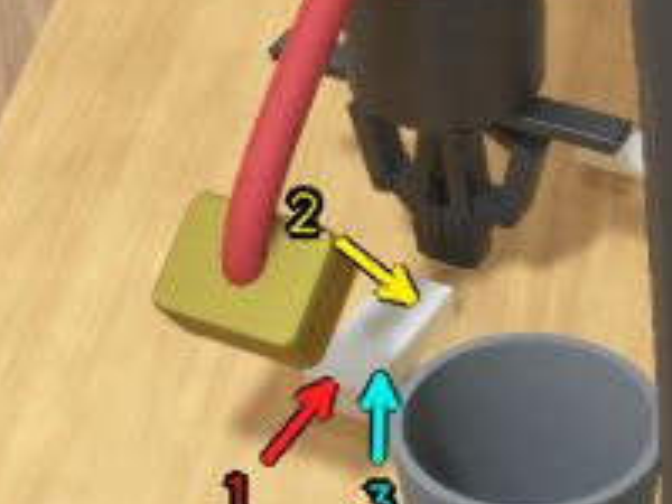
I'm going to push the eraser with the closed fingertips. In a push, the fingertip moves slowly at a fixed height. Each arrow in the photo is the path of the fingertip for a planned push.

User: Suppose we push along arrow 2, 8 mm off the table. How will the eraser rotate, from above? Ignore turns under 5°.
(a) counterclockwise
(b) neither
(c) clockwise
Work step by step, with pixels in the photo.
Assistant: The push goes from [340, 242] to [410, 298].
In the photo, it goes mostly right.
The center of mass is at [380, 343].
The push's line passes above the center of mass.
Pushing right, above the center of mass, turns it clockwise.
Answer: c
